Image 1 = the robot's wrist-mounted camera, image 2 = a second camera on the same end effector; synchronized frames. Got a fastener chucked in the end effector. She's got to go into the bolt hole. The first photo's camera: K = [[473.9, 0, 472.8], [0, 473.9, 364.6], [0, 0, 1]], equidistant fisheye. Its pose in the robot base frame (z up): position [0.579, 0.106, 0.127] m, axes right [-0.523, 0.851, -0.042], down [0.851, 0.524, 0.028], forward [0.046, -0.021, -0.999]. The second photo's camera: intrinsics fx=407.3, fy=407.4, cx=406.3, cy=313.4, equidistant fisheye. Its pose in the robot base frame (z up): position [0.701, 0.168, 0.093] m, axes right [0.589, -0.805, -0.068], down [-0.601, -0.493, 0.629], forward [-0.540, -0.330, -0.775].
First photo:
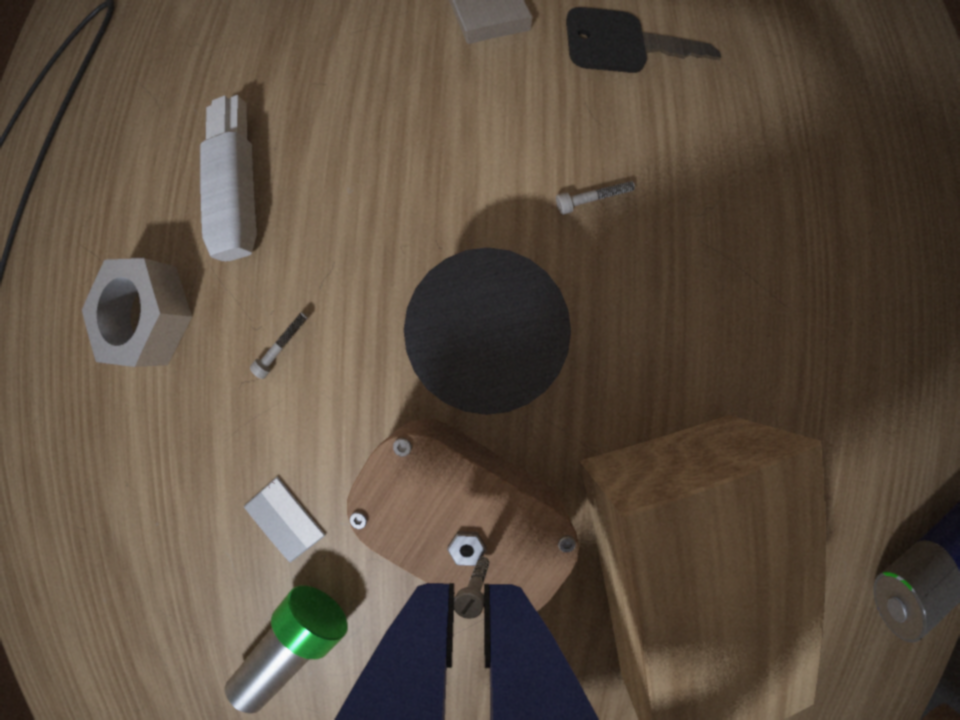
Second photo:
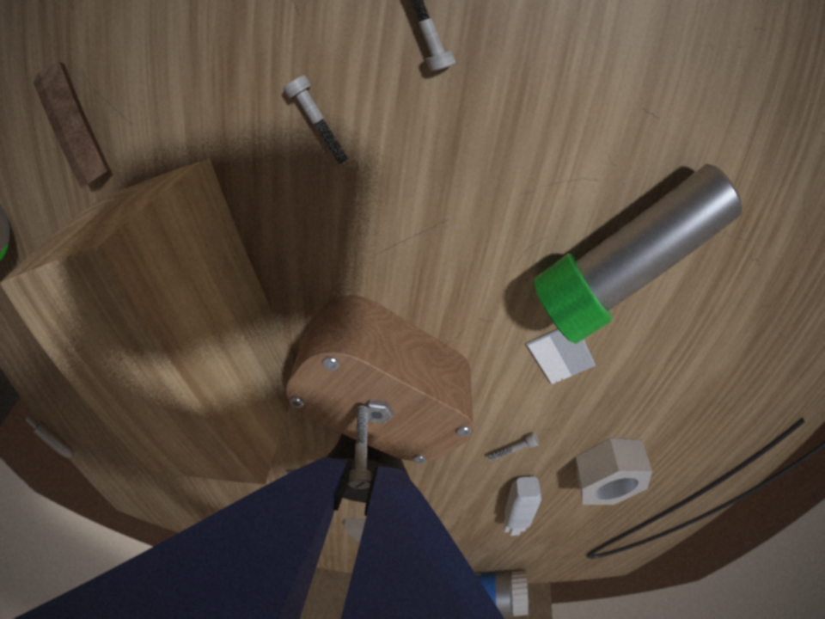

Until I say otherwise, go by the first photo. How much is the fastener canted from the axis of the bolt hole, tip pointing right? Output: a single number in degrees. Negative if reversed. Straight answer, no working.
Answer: +6

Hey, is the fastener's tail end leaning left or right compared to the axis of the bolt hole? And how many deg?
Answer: left, 6 degrees

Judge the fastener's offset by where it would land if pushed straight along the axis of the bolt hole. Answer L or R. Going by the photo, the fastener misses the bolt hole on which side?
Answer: R

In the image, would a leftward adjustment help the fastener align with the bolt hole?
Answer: Yes

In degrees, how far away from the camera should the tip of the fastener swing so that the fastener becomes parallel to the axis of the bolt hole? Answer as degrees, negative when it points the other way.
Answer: -2

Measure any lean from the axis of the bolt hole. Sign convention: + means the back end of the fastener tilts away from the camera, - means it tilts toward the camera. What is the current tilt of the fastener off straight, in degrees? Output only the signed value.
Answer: -2

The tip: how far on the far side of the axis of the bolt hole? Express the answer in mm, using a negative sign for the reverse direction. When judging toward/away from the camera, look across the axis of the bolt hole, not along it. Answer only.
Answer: +2.3

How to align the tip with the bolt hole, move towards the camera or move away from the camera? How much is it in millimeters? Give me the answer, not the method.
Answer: towards, 2.3 mm
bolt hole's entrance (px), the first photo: [466, 551]
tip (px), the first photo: [483, 562]
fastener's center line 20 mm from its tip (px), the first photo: [469, 600]
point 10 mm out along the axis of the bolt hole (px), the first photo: [464, 569]
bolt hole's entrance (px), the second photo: [376, 415]
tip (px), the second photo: [362, 408]
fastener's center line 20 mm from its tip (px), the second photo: [360, 475]
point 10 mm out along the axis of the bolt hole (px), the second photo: [372, 445]
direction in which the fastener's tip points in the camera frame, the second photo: [-0.03, -0.67, 0.74]
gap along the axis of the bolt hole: 0.3 mm
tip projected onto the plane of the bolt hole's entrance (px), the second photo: [362, 408]
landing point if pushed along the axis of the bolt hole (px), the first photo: [483, 561]

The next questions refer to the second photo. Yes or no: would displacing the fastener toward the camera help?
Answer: No

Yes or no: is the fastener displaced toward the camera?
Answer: Yes
